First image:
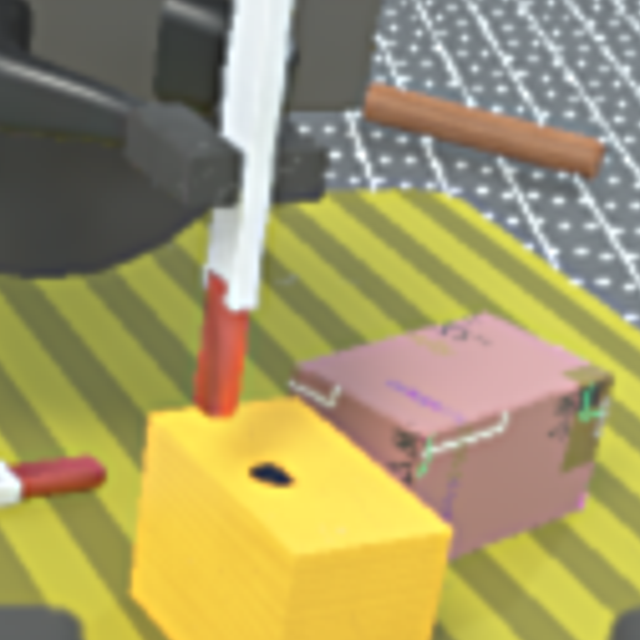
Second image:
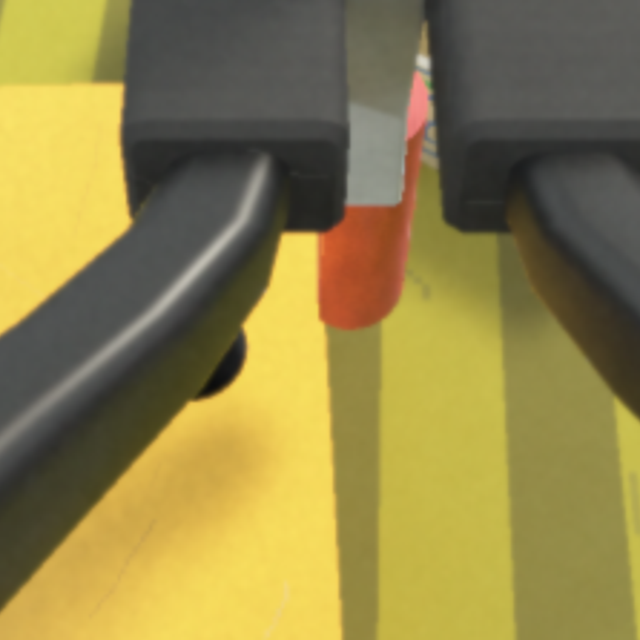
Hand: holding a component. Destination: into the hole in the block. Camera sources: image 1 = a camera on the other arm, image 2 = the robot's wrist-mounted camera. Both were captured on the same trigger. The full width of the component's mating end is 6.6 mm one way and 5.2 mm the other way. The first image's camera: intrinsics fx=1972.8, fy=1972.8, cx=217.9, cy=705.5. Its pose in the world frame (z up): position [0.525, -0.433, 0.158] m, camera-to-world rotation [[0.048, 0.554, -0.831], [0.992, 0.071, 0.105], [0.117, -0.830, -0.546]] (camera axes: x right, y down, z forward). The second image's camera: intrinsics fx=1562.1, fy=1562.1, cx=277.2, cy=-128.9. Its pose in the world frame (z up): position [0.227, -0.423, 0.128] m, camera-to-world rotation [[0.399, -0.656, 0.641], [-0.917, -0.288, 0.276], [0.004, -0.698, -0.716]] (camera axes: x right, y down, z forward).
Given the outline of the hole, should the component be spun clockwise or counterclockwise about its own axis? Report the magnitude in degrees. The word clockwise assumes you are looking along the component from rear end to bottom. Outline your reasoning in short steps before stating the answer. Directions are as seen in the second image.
Across its bottom, its midline runs from (315, 291) to (379, 291)
Matched to the hole, that would run from (315, 292) to (379, 290)
So it's rolled about 2° clockwise
Answer: 2° counterclockwise
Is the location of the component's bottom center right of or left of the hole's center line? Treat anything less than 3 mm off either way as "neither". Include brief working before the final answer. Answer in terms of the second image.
Bottom at (347, 291), hole at (191, 347)
Gap along the axis ≈ 10.3 mm
Pushed straight in, it lands at (341, 370)
Its miss has a component of 150.6 px right
Scale that way ≈ 15.13 px/mm
Offset = 150.6 / 15.13 = 10.0 mm
Answer: right
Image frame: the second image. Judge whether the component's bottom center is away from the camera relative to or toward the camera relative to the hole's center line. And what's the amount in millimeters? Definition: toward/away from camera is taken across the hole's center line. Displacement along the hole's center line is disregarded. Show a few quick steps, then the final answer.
The second image: bottom at (347, 291), hole at (191, 347)
The first image: bottom at (216, 411), hole at (274, 474)
Let g be the gap along the axis, d the offset away from the second image's camera, and s the offset to the right in the second image
s ≈ 10.0 mm
In the second image it looks 2.4 mm out along the axis: 0.46 g + 0.88 d - 0.09 s = 2.4
In the first image it looks 7.5 mm out along the axis: 0.9 g - 0.38 d - 0.23 s = 7.5
Solving: g = 10.2 mm, d = -1.6 mm
Answer: 1.6 mm toward
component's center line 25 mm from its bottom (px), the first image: (236, 239)
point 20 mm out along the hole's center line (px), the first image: (293, 346)
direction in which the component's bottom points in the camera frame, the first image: [-0.11, 0.83, 0.54]
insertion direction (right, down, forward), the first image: [-0.12, 0.83, 0.55]
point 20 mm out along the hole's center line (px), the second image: (178, 180)
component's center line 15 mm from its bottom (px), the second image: (359, 154)
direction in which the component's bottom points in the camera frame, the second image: [-0.01, 0.69, 0.72]
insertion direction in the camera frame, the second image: [0.00, 0.70, 0.72]
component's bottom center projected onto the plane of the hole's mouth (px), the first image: (208, 477)
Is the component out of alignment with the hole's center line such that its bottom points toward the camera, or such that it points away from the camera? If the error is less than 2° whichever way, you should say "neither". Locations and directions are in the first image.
neither
